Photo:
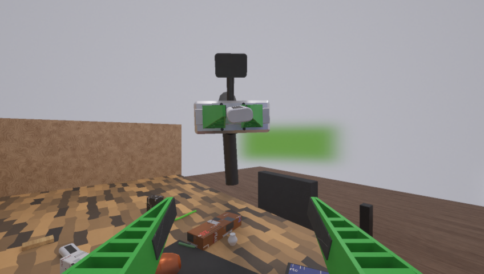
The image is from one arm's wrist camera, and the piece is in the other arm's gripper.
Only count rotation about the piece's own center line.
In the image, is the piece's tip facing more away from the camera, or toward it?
Toward
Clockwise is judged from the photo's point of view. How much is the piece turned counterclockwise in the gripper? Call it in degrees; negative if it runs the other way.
7
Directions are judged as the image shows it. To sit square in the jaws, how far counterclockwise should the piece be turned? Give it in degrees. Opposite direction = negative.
-7
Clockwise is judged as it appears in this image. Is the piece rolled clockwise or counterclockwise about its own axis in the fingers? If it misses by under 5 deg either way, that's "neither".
Counterclockwise
